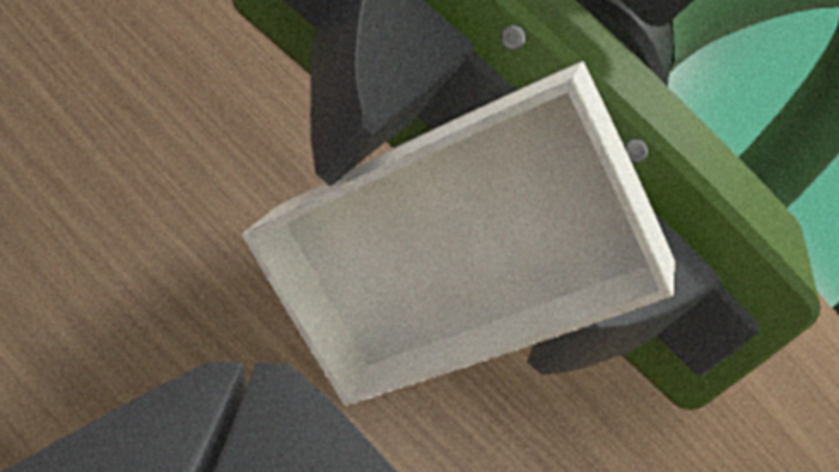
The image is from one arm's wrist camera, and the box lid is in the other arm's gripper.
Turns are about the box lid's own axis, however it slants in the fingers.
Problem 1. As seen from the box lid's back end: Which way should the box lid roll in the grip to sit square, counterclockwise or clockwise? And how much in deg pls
Clockwise, 21.9°
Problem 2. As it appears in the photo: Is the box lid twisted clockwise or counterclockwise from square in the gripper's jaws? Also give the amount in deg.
Clockwise, 21.9°
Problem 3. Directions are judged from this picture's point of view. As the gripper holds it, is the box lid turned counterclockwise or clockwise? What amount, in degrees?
Clockwise, 21.9°
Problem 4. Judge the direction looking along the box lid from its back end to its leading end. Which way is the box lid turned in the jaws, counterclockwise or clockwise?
Counterclockwise
